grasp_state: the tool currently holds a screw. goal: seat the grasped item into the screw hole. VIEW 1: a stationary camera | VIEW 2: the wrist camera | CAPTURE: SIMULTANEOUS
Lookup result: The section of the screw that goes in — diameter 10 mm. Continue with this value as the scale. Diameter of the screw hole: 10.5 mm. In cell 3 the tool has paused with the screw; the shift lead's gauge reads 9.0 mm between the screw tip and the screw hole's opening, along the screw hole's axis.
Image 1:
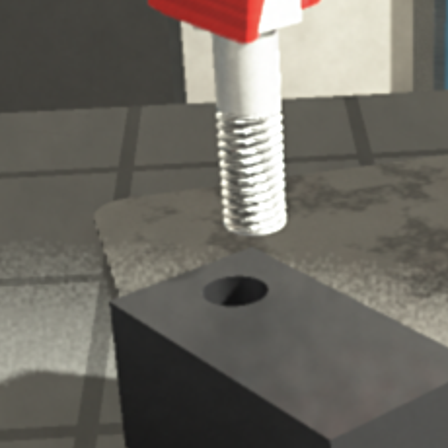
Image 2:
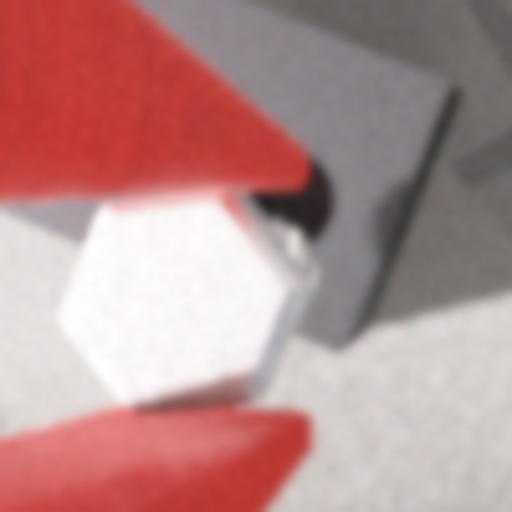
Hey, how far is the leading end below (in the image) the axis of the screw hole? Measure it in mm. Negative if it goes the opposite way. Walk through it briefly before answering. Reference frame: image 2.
Leading end at (264, 272), screw hole at (282, 200)
Gap along the axis ≈ 9.0 mm
Pushed straight in, it lands at (278, 267)
Its miss has a component of 66.8 px toward the bottom of the picture
Scale that way ≈ 10.37 px/mm
Offset = 66.8 / 10.37 = 6.4 mm
So: 6.4
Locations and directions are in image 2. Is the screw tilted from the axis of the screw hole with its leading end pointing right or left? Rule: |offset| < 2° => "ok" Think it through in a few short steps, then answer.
Leading end at (264, 272)
30 mm back along its center line: (204, 294)
If it were straight, that would be at (204, 294)
The difference has a component of 0.0 px left
At about 12.74 px/mm, that's 0.0 / 12.74 = 0.0 mm
Its back end leans asin(0.0 / 30) = 0° that way
So: ok
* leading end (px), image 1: (254, 223)
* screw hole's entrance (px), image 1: (235, 290)
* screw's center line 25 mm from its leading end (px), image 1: (246, 71)
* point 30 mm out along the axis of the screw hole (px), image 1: (223, 110)
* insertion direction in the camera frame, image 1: [0.04, 0.89, 0.46]
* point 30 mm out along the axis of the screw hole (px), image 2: (228, 208)
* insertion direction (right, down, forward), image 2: [0.00, 0.01, 1.00]
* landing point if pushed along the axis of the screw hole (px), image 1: (257, 274)
